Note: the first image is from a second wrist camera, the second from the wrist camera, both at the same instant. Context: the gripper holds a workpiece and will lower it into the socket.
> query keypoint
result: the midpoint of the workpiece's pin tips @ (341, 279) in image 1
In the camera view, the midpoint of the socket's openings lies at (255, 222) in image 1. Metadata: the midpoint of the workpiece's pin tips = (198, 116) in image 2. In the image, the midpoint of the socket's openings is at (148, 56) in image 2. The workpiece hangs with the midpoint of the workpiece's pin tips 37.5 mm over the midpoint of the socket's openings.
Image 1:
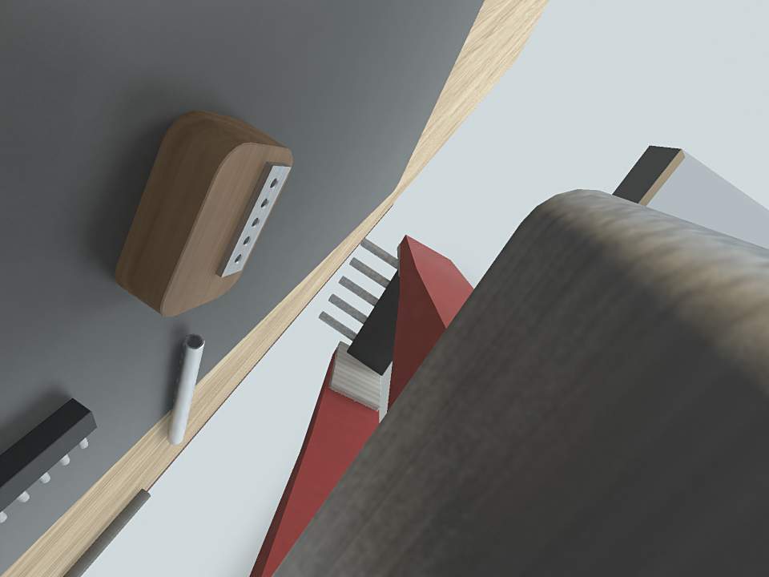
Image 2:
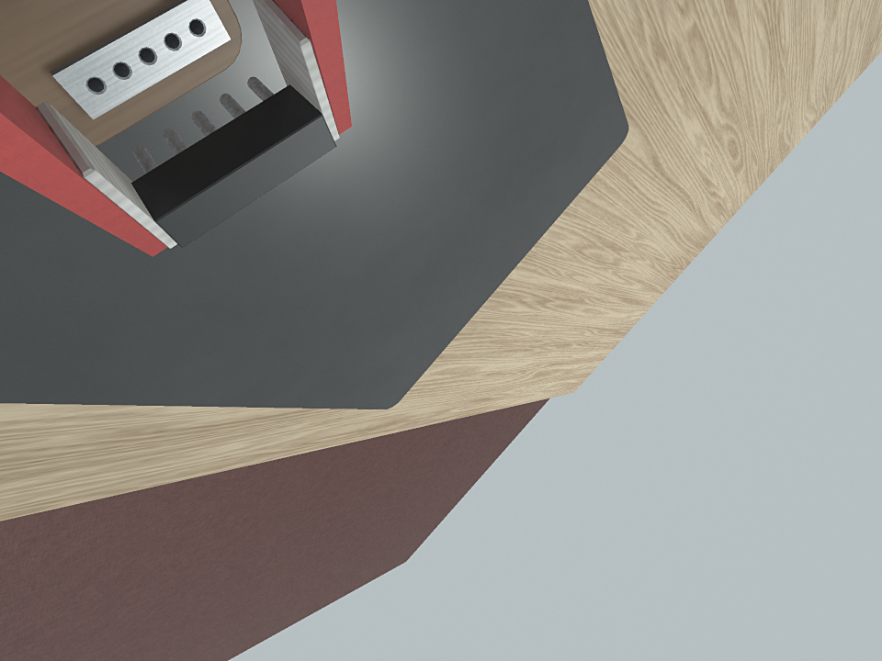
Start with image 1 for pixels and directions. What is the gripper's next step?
It's lined up and straight, so push it straight in.
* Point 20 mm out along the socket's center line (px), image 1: (301, 252)
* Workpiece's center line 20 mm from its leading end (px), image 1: (387, 310)
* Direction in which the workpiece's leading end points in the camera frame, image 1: [-0.83, -0.55, 0.08]
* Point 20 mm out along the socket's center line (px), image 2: (173, 87)
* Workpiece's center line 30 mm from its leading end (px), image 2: (250, 179)
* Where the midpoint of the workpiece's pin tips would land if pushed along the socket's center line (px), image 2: (147, 55)
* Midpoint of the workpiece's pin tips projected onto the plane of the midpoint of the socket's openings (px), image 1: (255, 222)
